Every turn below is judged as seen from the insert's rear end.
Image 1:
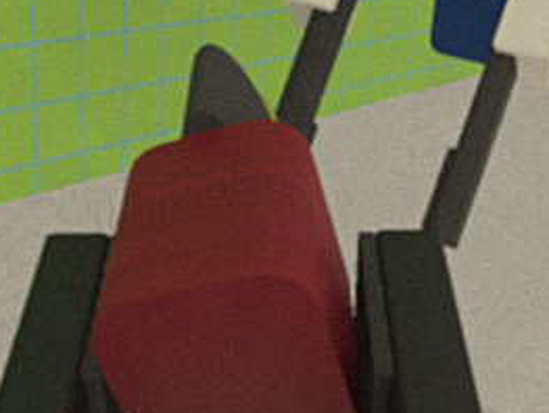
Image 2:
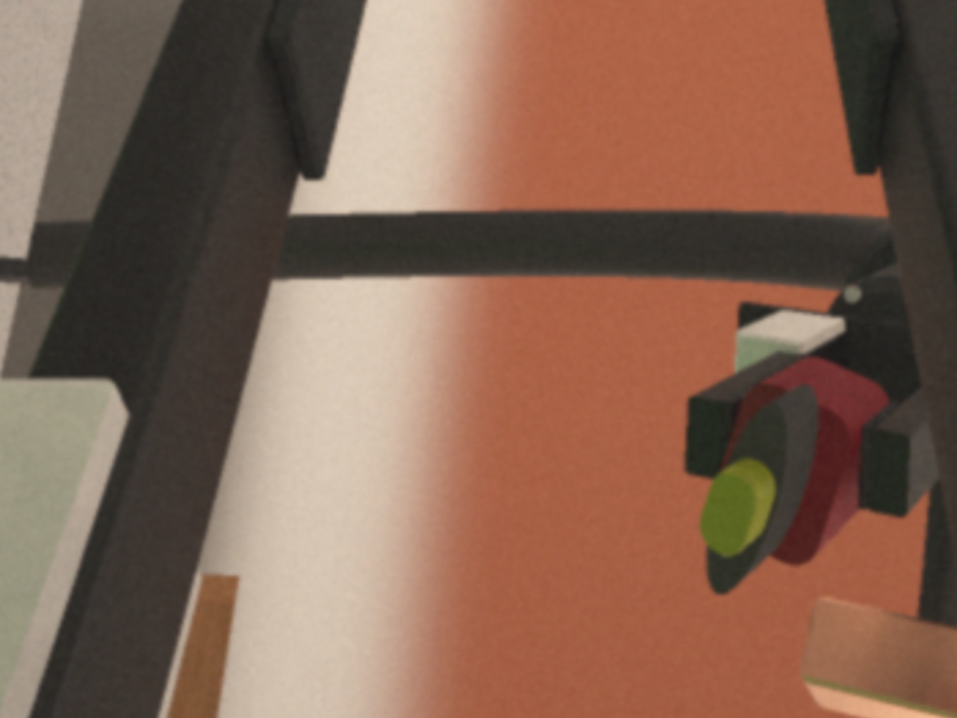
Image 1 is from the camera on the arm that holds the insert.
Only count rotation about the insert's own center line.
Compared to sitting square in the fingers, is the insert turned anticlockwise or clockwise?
Anticlockwise

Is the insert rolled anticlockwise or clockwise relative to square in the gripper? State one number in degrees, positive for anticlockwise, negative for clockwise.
15.1
